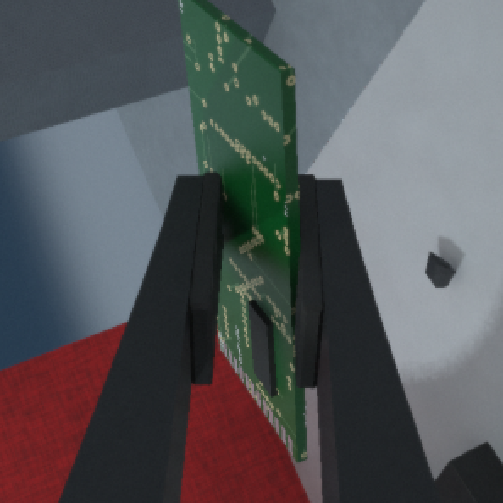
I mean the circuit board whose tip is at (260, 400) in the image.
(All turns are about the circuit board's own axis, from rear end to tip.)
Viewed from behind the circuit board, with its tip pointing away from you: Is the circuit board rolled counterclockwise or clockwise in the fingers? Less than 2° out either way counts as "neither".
Counterclockwise
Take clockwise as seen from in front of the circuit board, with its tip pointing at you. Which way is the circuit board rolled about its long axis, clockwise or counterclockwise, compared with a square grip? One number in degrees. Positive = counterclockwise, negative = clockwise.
-28
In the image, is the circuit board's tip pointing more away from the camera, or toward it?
Away
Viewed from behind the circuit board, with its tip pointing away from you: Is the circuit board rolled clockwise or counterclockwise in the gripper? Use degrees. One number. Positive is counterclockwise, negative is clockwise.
+28
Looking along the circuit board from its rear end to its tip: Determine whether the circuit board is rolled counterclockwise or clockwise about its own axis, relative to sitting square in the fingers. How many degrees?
Counterclockwise, 28°
